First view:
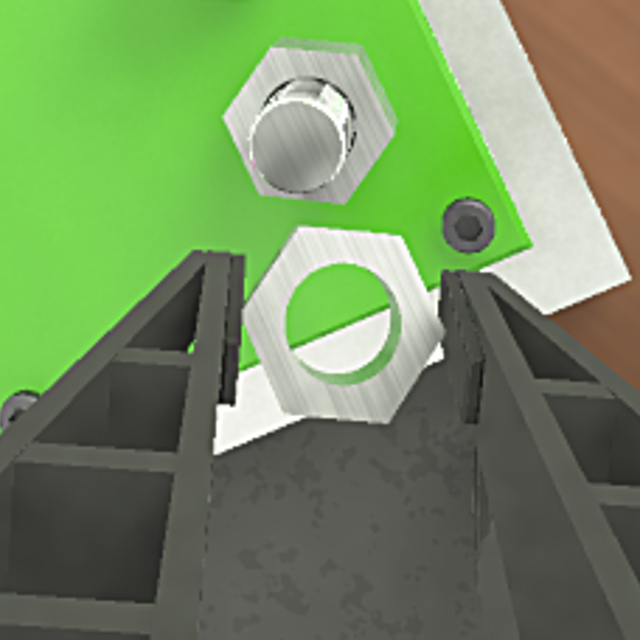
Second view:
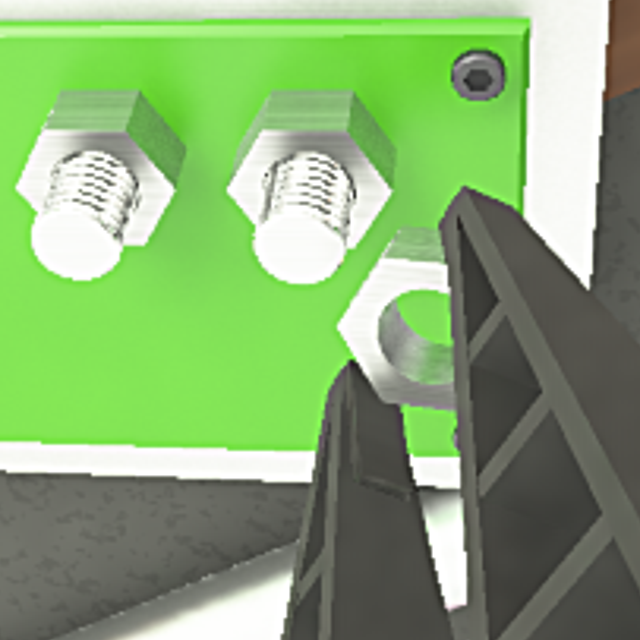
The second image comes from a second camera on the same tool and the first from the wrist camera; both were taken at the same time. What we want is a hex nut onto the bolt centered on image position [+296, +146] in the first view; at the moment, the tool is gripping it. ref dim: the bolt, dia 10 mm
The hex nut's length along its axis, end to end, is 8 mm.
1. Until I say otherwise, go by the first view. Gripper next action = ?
Tilt the hex nut's back end 3° to the left and 17° further from the camera, pivoting on its leading end. Move the hex nut 9.2 mm to the left and 12.8 mm nearer to the camera. Then guide it straight on.
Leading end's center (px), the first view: (336, 315)
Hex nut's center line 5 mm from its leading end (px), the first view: (340, 320)
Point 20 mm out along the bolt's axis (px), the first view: (269, 197)
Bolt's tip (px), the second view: (298, 250)
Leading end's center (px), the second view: (445, 299)
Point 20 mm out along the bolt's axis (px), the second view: (275, 381)
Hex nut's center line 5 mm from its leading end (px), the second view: (435, 321)
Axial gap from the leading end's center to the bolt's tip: 4.5 mm
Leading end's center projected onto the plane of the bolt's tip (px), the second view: (447, 271)
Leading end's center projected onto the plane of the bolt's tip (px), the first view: (340, 300)
